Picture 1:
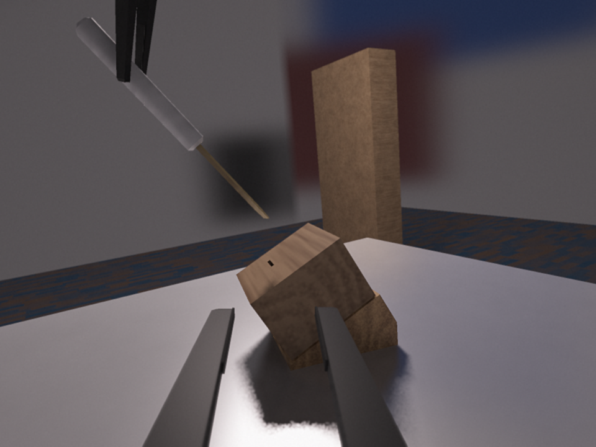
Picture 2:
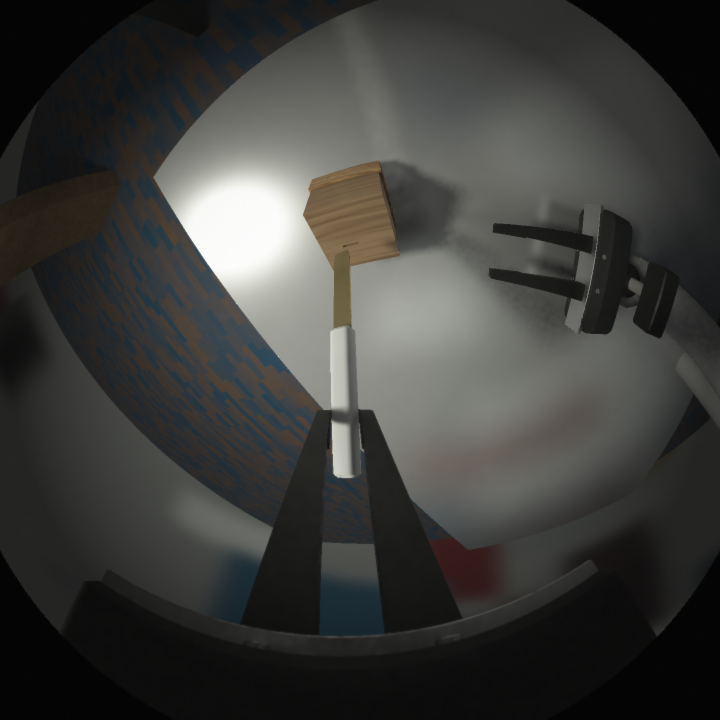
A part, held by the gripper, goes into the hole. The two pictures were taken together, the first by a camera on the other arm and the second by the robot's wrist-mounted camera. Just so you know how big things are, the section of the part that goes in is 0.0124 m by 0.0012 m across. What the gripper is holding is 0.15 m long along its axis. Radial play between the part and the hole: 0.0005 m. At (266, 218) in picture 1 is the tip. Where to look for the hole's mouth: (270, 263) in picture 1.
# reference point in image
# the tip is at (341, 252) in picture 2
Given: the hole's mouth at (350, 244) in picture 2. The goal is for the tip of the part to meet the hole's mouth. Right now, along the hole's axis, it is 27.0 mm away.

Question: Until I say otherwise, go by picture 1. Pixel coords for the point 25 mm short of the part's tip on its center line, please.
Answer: (240, 190)
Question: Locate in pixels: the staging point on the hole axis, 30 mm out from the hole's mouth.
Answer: (245, 227)
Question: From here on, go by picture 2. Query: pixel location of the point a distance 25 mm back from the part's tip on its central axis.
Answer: (342, 279)
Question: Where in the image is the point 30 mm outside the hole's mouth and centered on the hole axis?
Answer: (349, 268)
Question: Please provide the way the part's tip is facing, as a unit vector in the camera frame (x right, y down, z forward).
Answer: [-0.04, -0.95, 0.32]
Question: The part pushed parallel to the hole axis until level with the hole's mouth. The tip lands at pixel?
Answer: (343, 231)
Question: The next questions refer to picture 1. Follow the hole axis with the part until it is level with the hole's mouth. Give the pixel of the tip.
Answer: (288, 250)
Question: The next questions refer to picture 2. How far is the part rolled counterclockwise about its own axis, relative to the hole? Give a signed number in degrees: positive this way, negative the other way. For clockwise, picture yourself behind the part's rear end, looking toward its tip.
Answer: 9
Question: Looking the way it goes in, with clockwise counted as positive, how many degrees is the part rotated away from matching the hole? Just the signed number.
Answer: -9
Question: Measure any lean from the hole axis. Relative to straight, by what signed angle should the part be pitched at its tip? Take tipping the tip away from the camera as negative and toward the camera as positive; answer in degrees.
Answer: -9°
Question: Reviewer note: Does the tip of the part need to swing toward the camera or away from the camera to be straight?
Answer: The tip needs to swing 9° away from the camera.
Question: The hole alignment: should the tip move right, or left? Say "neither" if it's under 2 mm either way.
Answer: Right
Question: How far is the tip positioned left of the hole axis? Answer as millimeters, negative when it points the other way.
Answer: 6.3
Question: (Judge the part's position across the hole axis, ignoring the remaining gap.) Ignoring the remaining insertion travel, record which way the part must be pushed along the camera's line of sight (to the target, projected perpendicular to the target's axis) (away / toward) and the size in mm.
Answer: Away, 13.5 mm
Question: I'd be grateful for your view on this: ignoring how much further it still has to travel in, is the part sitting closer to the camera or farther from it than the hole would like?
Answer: closer
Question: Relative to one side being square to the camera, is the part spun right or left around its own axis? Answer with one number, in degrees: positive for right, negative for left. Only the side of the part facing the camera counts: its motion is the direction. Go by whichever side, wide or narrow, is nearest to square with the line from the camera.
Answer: -29
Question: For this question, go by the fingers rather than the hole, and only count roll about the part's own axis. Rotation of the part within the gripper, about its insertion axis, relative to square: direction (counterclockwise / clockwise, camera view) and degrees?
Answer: counterclockwise, 29°
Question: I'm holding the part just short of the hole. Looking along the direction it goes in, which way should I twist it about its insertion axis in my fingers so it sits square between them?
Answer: Clockwise
